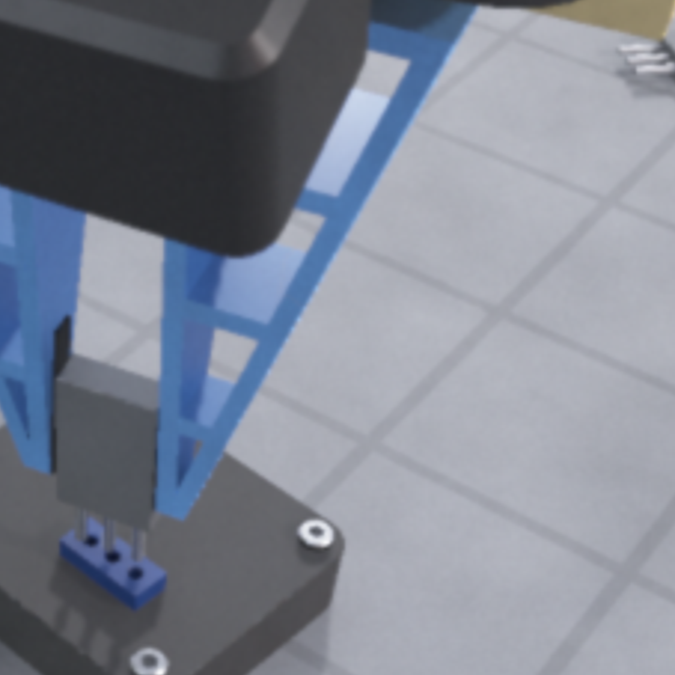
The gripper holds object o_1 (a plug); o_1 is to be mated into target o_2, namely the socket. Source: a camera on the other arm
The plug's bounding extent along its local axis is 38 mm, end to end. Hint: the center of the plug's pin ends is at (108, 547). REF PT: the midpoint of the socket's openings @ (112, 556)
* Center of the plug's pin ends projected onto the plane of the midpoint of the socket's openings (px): (108, 553)
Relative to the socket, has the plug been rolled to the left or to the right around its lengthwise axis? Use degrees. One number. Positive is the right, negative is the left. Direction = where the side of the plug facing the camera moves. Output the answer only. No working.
20
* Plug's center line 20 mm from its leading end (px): (111, 466)
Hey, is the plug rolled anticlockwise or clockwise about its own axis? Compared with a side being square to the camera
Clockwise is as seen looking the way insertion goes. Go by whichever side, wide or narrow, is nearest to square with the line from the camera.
Clockwise
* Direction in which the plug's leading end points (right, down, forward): [0.02, 0.61, 0.79]
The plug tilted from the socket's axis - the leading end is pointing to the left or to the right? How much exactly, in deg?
1 degree right
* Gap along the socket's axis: 1 mm
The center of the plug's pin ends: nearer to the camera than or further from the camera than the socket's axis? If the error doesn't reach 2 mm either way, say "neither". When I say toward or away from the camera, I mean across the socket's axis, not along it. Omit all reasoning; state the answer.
neither
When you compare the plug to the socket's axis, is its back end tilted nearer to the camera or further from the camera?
Nearer
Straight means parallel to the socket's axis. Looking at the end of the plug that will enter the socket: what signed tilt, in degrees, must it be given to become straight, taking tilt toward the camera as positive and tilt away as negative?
5°
